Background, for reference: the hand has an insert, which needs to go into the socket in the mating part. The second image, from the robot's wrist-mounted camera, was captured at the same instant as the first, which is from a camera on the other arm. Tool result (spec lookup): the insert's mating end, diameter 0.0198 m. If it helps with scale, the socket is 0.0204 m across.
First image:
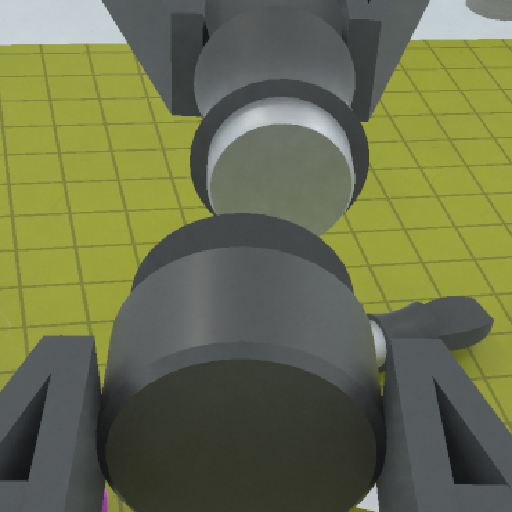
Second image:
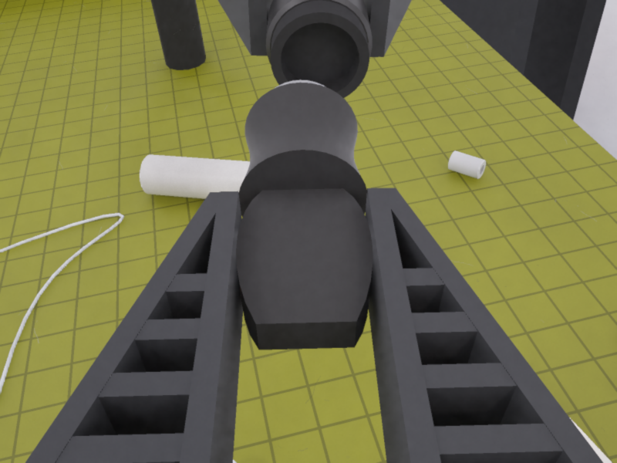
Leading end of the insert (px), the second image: (300, 117)
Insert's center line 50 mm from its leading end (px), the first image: (271, 29)
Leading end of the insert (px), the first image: (281, 188)
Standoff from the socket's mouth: 26.3 mm
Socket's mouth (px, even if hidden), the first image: (242, 308)

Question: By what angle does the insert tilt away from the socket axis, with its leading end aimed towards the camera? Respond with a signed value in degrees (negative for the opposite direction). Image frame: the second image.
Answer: 0.4
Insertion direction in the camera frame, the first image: [0.00, 0.69, -0.72]
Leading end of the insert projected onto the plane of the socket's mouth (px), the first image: (286, 311)

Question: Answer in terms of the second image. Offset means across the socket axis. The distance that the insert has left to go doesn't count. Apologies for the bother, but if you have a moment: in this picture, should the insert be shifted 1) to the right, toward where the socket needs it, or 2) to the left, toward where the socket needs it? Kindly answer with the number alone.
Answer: 1

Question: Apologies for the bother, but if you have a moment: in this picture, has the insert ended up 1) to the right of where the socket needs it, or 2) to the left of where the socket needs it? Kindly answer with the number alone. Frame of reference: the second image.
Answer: 2
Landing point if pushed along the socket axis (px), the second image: (300, 62)
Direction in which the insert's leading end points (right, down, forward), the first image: [0.01, 0.69, -0.72]
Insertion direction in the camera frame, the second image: [-0.01, -0.69, 0.73]
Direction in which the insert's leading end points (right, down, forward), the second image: [-0.02, -0.69, 0.72]
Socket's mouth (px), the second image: (319, 61)
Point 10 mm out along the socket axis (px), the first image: (242, 257)

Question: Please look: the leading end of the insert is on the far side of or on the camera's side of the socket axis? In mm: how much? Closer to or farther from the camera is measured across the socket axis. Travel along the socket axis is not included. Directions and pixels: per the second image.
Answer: Far side, 0.1 mm
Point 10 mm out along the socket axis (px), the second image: (321, 80)

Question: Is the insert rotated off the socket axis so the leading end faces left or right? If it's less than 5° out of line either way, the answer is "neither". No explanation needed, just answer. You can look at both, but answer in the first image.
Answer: neither
